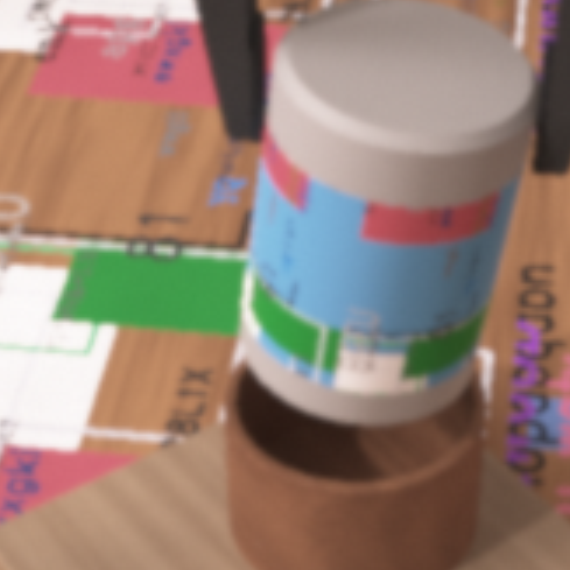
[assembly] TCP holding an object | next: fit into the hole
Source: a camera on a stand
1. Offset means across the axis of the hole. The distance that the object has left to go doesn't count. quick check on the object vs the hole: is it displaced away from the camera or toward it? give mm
toward the camera, 2.0 mm
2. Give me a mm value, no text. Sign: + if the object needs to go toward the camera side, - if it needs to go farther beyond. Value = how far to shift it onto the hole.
-2.0
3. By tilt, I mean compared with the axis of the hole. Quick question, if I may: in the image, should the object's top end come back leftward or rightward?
It should come back 7° leftward.
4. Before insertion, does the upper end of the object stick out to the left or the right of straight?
right
